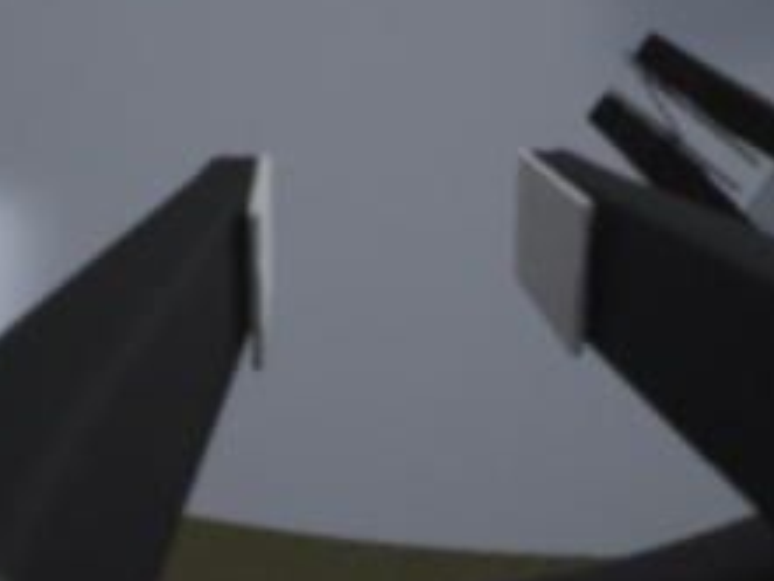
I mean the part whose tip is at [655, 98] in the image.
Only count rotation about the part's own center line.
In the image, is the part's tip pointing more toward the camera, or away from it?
Toward
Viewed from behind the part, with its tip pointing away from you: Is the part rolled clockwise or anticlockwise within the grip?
Anticlockwise
